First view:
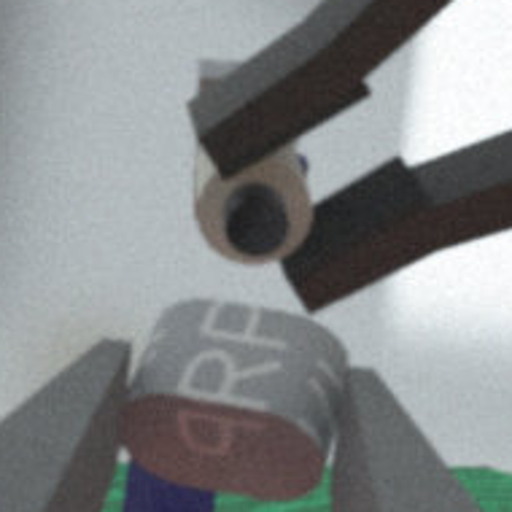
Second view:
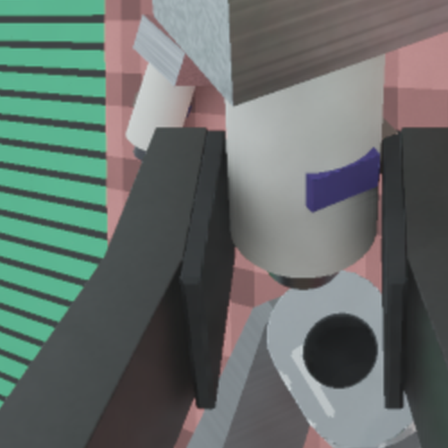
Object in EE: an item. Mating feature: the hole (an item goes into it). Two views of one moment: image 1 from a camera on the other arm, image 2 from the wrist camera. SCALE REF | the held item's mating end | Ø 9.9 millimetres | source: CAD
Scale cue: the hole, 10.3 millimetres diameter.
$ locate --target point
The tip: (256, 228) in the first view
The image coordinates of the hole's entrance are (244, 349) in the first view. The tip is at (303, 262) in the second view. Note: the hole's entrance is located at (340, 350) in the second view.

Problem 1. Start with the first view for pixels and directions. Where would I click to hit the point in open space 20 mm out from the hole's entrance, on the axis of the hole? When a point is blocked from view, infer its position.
(280, 245)
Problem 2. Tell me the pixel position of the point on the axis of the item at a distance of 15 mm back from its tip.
(252, 193)
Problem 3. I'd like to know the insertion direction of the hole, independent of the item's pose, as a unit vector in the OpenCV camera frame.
[-0.19, 0.64, -0.74]
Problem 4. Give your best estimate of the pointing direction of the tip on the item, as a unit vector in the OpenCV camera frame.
[0.13, 0.33, -0.94]
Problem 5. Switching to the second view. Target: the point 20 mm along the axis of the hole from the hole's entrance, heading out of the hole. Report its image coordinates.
(315, 314)
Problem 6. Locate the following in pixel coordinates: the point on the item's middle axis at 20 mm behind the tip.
(304, 139)
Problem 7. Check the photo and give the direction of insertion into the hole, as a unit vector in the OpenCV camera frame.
[0.14, 0.39, 0.91]
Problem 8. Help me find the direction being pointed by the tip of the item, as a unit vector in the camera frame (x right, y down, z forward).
[-0.04, 0.76, 0.65]
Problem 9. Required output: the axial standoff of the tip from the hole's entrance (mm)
25.0 mm
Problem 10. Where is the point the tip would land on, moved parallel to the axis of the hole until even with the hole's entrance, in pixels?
(335, 313)
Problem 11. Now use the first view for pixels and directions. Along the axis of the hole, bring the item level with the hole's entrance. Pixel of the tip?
(209, 354)
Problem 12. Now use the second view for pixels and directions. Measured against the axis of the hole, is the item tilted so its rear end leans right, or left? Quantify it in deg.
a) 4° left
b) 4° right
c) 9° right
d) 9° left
c
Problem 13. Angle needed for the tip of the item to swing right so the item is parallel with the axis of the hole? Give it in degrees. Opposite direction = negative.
9
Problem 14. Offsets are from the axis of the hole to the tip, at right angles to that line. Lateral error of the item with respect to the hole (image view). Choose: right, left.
Left
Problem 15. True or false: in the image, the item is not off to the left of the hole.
False
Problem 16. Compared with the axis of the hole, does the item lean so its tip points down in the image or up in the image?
down
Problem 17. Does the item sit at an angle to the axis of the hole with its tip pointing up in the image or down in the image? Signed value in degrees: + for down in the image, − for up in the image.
27
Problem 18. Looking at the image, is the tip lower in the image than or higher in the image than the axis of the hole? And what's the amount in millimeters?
higher, 5.4 mm
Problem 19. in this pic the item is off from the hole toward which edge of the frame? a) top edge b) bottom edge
a
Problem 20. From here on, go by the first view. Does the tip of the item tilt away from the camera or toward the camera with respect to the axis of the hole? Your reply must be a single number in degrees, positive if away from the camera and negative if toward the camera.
-26
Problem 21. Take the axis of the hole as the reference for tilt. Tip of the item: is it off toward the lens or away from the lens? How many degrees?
Toward the lens, 26°
